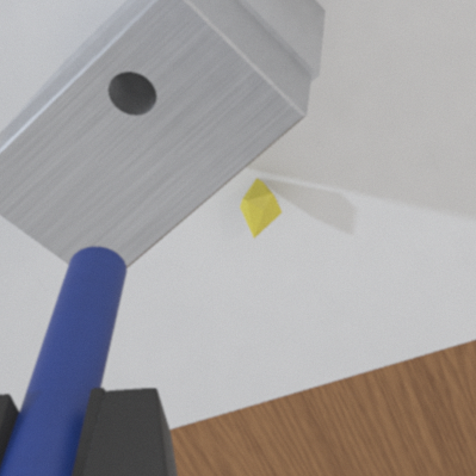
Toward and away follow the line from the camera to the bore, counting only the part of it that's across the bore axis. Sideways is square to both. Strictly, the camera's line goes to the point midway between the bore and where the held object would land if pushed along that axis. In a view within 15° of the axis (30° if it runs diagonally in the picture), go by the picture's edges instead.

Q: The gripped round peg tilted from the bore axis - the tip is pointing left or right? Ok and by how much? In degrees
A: Left, 5°
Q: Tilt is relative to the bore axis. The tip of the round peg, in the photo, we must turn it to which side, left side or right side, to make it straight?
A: right
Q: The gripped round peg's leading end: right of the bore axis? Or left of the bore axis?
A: Right
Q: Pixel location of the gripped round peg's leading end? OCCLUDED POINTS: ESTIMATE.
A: (99, 265)
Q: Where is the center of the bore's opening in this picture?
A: (132, 93)
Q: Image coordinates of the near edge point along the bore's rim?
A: (142, 75)
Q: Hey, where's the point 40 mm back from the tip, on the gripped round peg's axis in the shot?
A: (51, 438)
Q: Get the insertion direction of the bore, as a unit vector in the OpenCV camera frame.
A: [-0.10, -0.51, 0.85]
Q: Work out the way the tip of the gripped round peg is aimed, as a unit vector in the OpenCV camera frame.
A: [-0.20, -0.52, 0.83]
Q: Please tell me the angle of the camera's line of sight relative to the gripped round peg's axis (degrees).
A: 35°
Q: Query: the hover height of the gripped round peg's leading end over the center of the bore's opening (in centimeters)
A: 6.58 cm
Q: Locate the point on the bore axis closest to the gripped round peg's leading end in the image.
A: (41, 240)
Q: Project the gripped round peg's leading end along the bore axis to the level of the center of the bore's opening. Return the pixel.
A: (172, 114)
